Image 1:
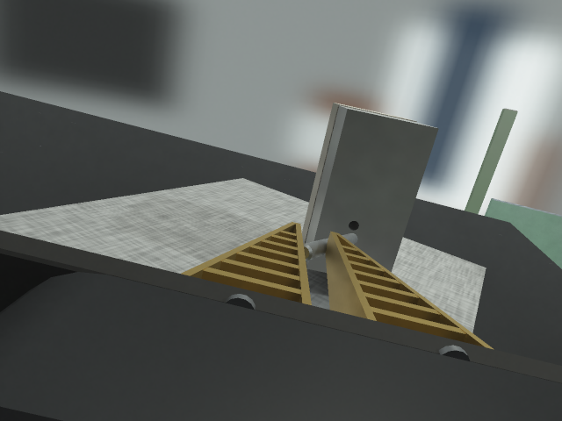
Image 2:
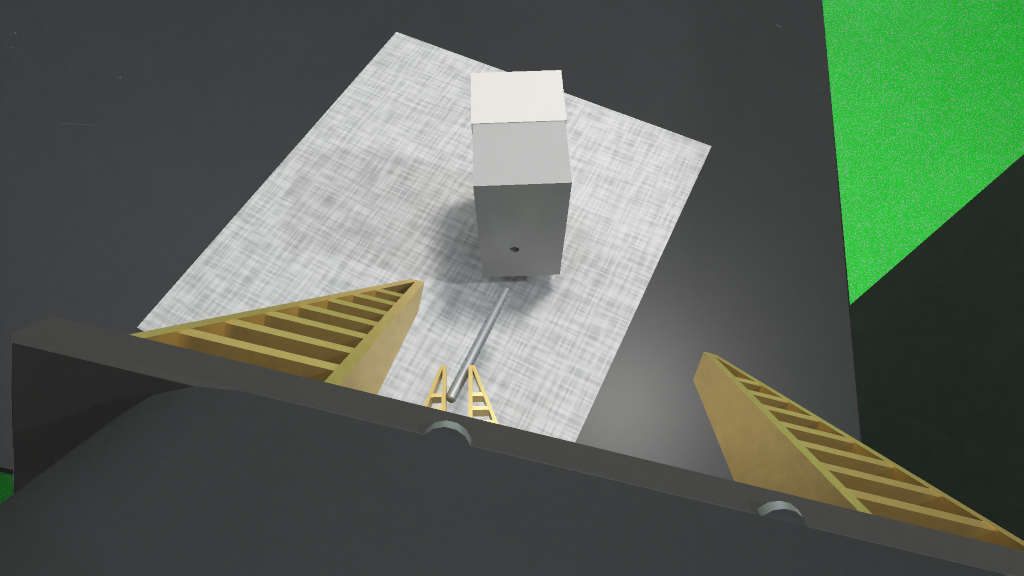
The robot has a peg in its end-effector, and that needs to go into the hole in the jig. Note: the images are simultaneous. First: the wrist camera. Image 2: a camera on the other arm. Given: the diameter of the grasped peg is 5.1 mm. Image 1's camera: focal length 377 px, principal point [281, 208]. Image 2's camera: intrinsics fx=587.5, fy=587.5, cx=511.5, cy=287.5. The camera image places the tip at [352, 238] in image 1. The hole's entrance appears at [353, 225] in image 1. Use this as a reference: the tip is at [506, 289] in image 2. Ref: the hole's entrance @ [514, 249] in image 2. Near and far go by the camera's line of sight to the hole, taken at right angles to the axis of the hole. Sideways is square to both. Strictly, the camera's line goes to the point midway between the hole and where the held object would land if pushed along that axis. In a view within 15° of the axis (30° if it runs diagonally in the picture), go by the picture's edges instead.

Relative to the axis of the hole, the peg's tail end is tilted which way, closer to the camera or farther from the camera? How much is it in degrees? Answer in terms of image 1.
24° closer

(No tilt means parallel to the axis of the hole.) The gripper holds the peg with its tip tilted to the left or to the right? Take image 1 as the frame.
The tip is tilted to the right.

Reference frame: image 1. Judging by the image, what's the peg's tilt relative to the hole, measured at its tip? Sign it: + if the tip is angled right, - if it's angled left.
11°

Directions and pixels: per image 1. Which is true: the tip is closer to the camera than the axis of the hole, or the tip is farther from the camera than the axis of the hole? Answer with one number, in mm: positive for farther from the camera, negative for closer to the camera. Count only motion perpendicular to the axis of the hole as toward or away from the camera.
-4.2

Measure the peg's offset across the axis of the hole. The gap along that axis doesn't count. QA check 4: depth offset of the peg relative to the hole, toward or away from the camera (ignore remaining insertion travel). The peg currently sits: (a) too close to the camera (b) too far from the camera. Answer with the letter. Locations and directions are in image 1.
a
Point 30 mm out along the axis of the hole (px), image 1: [363, 248]
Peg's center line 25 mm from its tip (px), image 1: [339, 242]
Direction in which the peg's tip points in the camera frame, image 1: [0.38, 0.01, 0.93]
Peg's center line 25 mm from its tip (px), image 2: [488, 325]
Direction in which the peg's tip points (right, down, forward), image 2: [0.36, -0.71, 0.61]
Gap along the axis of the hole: 25.1 mm
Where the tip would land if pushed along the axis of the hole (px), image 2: [505, 248]
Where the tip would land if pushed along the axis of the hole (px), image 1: [345, 220]
